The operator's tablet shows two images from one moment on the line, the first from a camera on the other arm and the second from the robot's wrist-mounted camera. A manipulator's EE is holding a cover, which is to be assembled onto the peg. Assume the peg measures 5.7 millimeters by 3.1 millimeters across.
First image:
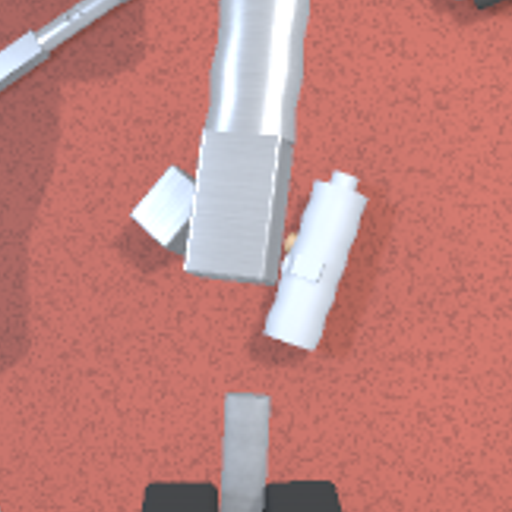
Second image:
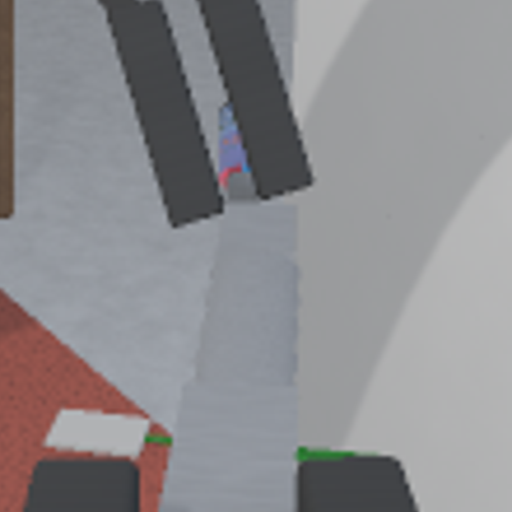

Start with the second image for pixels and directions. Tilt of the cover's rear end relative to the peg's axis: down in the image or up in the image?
Down
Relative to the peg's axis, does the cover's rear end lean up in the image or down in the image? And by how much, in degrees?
Down, 9 degrees
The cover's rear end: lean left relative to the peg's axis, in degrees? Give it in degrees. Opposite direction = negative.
3
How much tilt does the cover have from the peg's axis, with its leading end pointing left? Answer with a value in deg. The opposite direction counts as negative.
-3
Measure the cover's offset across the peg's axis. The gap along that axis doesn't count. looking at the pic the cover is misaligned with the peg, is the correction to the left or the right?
to the left
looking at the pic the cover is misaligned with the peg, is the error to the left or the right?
to the right
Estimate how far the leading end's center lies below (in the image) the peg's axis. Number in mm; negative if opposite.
-3.9
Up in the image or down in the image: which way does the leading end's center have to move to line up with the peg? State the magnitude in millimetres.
Down, 3.9 mm
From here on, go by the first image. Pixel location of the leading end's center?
x=230, y=279
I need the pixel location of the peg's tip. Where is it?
x=247, y=395
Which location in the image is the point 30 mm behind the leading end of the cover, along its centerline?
x=260, y=38
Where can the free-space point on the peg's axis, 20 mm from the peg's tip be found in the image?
x=254, y=233
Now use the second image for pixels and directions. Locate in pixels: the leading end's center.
x=259, y=227
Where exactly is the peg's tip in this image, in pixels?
x=245, y=233
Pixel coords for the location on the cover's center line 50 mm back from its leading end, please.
x=243, y=392
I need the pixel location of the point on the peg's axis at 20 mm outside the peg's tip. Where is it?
x=248, y=263
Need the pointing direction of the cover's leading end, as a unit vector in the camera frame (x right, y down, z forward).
[0.17, -0.27, 0.95]
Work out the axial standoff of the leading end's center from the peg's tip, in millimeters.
14.5 mm
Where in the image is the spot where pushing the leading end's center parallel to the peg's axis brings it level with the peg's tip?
x=257, y=208
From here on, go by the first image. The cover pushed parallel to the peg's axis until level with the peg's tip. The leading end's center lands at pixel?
x=225, y=399
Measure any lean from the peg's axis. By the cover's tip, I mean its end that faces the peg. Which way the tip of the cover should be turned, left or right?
It should be turned to the right.
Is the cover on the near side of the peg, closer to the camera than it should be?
Yes
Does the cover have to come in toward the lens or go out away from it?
out
